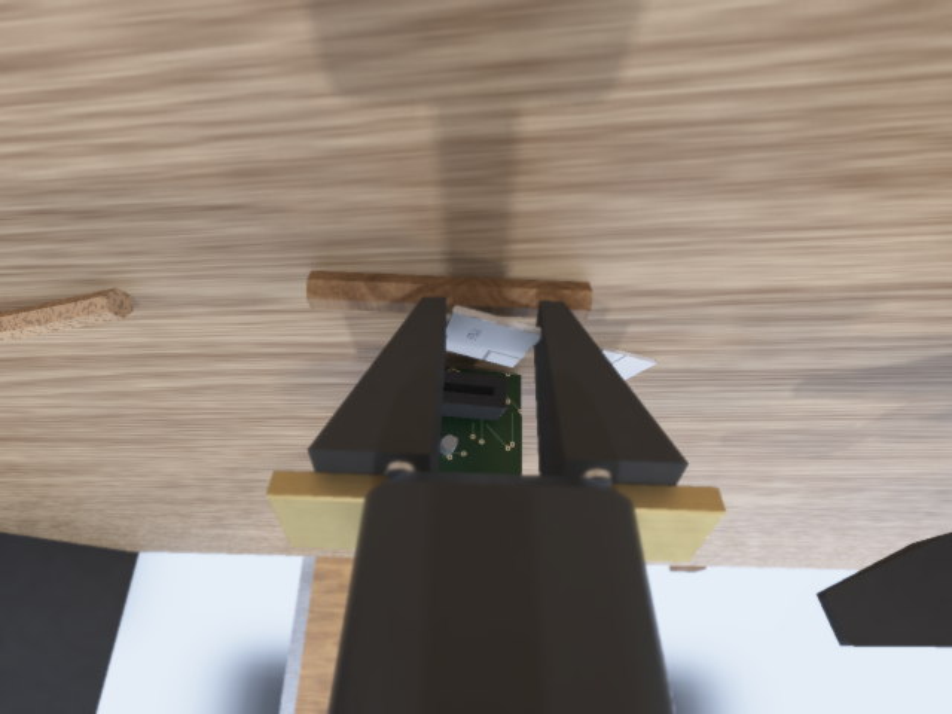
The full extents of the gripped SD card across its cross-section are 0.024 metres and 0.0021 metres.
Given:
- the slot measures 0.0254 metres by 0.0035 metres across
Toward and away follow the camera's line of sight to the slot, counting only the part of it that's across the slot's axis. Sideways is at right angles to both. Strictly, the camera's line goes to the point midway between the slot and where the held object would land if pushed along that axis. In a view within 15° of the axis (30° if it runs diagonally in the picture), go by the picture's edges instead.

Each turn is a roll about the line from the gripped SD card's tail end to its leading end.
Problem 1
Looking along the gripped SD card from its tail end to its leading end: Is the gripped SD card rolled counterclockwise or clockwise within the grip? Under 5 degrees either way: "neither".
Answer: Clockwise
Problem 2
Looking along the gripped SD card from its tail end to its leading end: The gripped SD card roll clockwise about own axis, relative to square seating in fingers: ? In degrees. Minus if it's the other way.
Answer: 10
